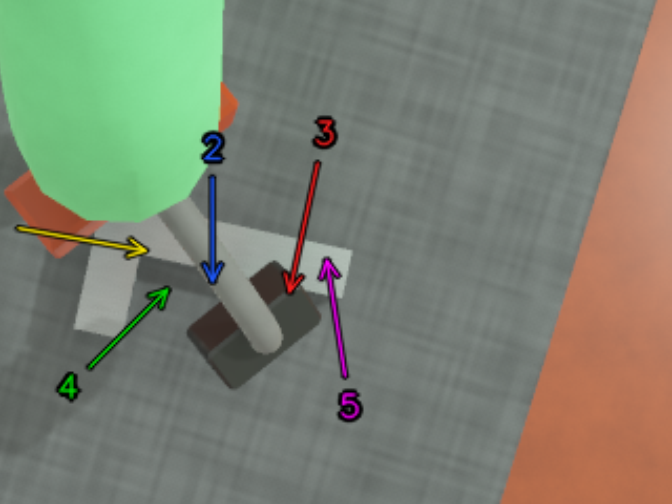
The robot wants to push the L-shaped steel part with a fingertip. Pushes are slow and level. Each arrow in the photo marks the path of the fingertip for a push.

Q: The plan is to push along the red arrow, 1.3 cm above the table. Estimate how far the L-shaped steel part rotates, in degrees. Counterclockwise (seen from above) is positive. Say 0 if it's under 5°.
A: -23
